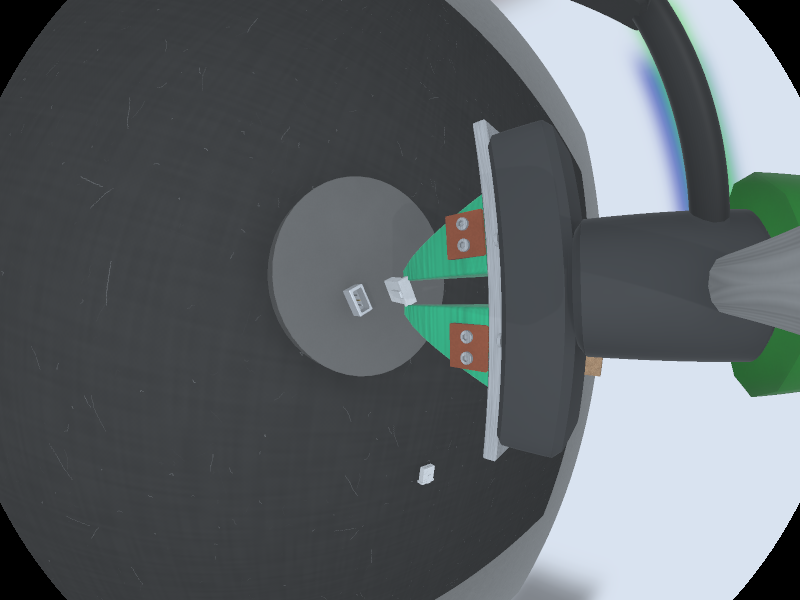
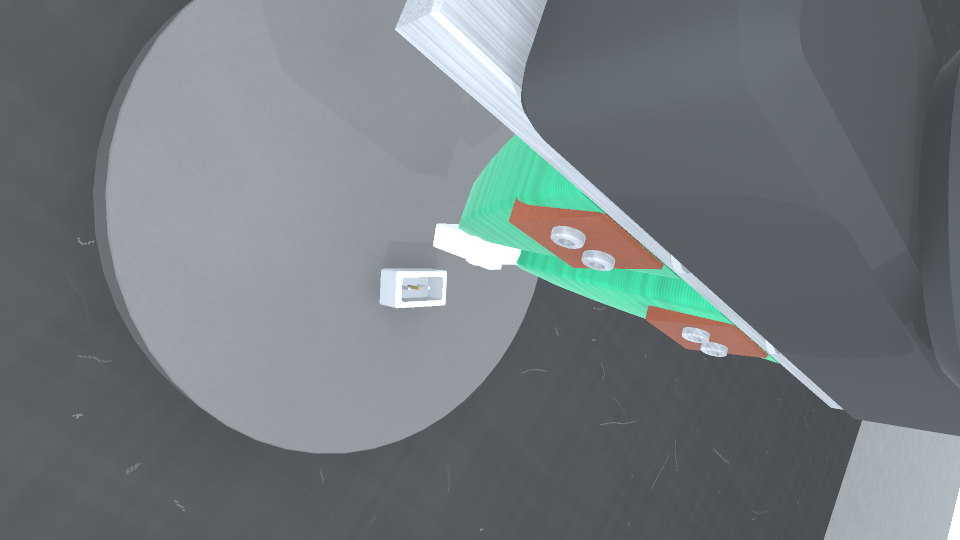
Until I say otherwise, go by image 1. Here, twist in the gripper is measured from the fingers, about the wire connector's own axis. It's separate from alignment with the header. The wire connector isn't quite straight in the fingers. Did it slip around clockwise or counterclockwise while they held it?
It slipped around counterclockwise, 24 degrees.

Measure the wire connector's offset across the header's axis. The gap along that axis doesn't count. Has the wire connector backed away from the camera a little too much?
Yes

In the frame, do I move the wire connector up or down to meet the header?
down

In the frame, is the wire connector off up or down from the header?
up

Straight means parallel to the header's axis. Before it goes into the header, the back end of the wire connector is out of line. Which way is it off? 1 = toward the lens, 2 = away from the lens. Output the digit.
1

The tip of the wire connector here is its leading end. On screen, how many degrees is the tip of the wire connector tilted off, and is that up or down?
6°, up
